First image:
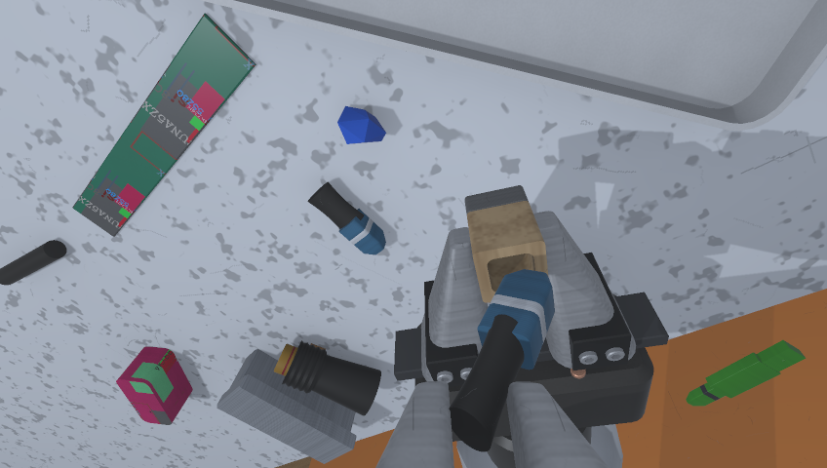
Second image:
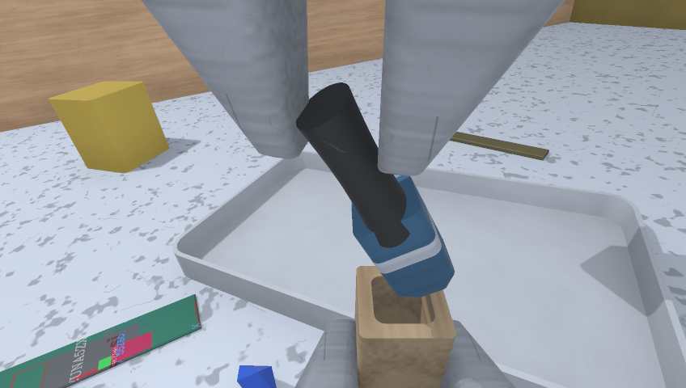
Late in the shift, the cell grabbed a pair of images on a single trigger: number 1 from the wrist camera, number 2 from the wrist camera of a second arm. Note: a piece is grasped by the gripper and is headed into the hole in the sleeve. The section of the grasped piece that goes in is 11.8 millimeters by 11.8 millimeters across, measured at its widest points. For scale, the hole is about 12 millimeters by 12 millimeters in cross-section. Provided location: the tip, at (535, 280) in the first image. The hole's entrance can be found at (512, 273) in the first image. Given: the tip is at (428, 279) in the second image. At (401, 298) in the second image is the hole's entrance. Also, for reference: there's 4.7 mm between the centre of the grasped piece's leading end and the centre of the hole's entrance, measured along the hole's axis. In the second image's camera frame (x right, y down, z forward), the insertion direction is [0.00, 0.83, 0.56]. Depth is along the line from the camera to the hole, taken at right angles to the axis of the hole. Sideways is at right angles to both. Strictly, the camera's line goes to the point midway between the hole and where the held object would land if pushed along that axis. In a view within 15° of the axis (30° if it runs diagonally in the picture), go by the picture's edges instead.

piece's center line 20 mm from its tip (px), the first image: (507, 342)
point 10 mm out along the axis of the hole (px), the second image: (406, 263)
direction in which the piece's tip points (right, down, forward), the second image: [0.48, 0.72, 0.50]
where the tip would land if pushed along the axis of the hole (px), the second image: (425, 295)
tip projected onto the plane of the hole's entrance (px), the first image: (531, 268)
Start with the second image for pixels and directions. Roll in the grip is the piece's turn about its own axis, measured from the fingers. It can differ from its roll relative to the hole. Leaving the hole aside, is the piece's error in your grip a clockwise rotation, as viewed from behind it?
No
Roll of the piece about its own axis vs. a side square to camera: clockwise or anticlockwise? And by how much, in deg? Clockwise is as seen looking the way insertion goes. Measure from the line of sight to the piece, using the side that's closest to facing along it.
12° clockwise
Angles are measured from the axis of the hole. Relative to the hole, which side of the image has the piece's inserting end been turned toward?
Right
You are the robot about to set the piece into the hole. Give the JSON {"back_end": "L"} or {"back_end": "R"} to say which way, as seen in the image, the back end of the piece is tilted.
{"back_end": "L"}
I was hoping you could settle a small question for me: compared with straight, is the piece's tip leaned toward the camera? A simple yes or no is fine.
No
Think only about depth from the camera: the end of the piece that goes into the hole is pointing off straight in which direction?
Away from the camera
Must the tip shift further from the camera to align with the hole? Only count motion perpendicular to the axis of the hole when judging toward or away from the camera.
no
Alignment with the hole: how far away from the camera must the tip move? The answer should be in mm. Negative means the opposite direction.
-2.2
